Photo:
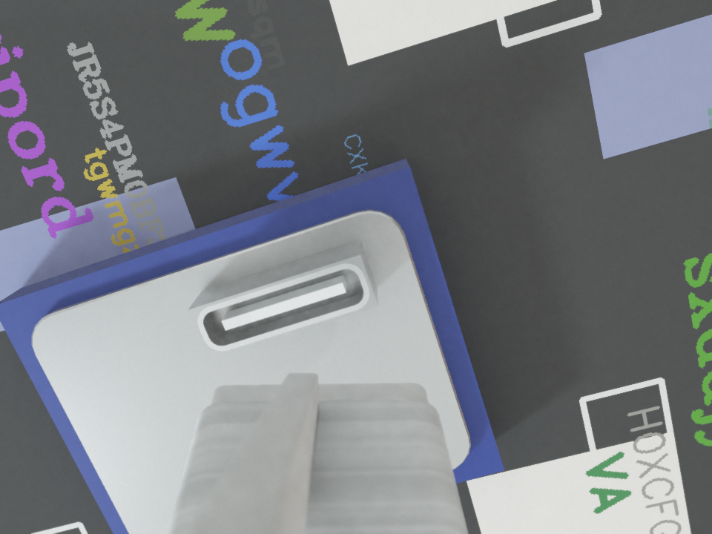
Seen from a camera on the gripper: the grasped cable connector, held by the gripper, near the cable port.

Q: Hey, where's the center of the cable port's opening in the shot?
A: [282, 308]
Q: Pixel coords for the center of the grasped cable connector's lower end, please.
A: [319, 402]
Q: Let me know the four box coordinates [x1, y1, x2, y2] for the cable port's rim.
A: [204, 270, 362, 344]
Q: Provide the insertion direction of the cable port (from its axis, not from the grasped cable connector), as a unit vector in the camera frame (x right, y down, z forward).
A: [0.02, -0.30, 0.95]
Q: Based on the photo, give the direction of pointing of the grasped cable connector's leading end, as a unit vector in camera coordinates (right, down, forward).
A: [-0.03, -0.45, 0.89]
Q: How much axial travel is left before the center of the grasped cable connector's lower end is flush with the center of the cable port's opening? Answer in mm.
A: 34.7 mm
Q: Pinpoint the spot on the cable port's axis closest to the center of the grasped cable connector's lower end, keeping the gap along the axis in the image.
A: [257, 383]
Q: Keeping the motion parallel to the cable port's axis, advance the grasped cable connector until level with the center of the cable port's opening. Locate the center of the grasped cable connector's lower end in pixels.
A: [330, 322]
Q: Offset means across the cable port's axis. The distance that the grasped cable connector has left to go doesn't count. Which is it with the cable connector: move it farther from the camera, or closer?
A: Move it closer to the camera, 0.8 mm.
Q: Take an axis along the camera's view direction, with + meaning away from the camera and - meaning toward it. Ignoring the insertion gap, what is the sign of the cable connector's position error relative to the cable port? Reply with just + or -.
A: +
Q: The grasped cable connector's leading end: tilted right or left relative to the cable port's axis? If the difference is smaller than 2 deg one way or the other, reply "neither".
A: Left
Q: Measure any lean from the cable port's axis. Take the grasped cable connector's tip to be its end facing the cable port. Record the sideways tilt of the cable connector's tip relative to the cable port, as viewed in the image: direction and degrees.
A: Left, 5°
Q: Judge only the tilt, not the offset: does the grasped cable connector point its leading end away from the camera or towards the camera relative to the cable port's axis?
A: Towards
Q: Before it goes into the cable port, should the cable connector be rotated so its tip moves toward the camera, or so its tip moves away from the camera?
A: It should be rotated so its tip moves away from the camera.
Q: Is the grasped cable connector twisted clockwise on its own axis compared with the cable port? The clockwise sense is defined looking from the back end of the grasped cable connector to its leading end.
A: Yes
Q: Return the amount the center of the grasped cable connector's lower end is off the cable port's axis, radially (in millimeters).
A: 10.7 mm
